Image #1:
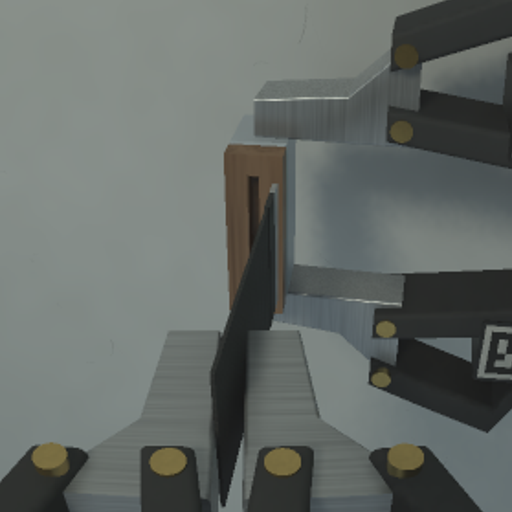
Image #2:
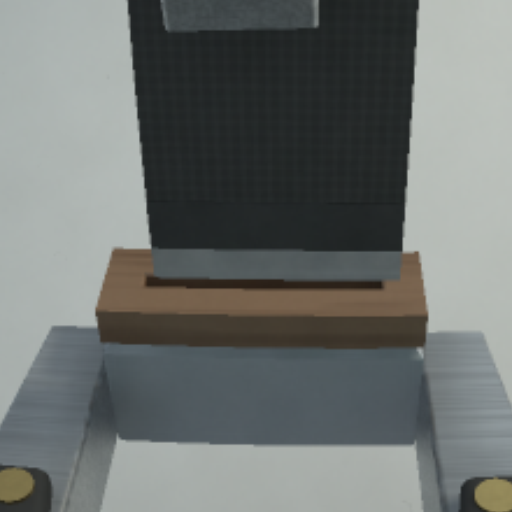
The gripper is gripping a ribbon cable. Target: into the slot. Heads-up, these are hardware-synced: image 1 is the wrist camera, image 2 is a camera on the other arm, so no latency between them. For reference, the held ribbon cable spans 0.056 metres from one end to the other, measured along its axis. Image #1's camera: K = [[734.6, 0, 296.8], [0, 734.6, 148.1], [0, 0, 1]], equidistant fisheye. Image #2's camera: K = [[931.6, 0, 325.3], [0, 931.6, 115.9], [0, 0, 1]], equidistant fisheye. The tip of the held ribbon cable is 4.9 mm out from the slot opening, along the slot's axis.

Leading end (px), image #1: (275, 243)
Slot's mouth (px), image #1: (254, 238)
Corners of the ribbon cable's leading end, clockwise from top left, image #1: (272, 183), (277, 184), (277, 298), (273, 298)
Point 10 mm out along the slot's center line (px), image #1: (245, 263)
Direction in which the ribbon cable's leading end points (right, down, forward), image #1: [0.11, -0.39, 0.92]
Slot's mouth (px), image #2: (262, 281)
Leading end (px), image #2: (276, 276)
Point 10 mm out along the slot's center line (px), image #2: (260, 211)
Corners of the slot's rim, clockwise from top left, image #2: (145, 273), (381, 276), (382, 288), (142, 285)
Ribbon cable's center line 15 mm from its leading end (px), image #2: (274, 159)
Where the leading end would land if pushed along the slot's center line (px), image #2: (277, 310)
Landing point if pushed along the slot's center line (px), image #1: (278, 231)
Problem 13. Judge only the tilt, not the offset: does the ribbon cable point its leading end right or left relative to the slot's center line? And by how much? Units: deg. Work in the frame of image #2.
0°
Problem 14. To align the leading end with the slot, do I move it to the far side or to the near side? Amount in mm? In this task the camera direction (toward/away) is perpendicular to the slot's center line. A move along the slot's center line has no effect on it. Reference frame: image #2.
5.1 mm to the far side
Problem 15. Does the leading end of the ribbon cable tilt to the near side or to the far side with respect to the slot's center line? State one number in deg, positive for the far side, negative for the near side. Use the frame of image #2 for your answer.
0
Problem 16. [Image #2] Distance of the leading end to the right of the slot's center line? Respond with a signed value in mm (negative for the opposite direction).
1.6
